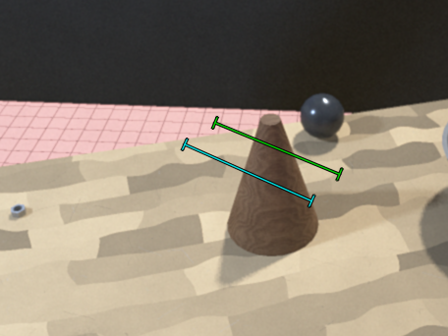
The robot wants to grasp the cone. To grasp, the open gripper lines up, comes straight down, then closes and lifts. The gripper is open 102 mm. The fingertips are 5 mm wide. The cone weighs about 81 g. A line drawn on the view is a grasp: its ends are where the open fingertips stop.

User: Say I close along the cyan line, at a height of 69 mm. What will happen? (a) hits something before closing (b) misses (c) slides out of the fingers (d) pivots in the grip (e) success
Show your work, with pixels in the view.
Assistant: Open fingertips: (184, 144) and (311, 201)
Way in: clear.
Between the pads: nothing. They close 13 mm to the side of it.
Answer: b
